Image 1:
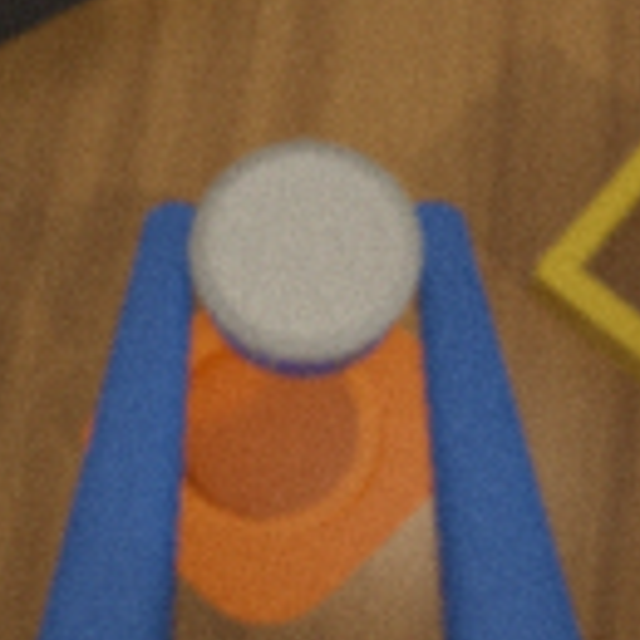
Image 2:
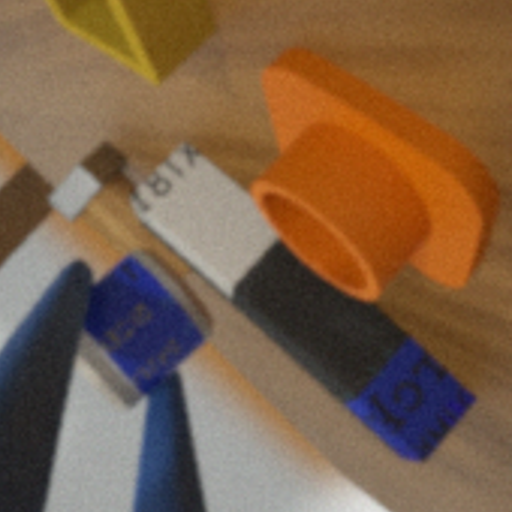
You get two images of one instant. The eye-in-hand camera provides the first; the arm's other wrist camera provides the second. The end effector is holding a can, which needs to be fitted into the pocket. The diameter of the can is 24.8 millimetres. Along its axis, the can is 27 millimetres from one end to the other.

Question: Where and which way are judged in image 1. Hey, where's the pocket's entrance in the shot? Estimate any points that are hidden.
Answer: [261, 427]
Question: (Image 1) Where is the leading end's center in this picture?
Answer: [303, 287]
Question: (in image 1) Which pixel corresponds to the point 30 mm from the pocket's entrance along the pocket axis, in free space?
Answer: [229, 410]
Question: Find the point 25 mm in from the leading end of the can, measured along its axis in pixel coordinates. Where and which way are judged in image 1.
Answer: [305, 247]
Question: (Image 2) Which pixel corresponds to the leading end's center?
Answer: [180, 286]
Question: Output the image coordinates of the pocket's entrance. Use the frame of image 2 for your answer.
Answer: [313, 242]
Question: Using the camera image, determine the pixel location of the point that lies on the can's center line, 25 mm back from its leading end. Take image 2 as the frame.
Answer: [91, 365]
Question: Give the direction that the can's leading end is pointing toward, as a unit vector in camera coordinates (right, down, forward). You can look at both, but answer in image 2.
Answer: [0.74, -0.66, 0.10]
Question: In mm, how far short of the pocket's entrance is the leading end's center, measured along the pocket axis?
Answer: 23.3 mm
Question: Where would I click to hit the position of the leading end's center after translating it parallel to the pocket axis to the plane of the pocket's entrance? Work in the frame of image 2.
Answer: [253, 208]
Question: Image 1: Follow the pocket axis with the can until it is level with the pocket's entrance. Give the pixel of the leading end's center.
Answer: [318, 316]
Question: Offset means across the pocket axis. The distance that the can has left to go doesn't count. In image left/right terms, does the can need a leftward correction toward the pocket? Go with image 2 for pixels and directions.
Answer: No
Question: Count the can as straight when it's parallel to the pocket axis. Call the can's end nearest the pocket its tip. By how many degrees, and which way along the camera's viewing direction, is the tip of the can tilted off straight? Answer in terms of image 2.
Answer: 3° away from the camera
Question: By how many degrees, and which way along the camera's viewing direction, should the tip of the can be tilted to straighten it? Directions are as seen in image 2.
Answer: 3° toward the camera
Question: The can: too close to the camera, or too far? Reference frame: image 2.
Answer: Too far
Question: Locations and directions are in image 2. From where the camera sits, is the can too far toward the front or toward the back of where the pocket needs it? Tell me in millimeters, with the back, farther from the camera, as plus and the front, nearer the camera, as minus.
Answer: +12.7 mm
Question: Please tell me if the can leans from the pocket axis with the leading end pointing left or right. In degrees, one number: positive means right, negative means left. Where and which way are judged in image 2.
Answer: 5
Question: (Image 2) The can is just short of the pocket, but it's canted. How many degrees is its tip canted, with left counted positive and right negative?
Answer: -5°
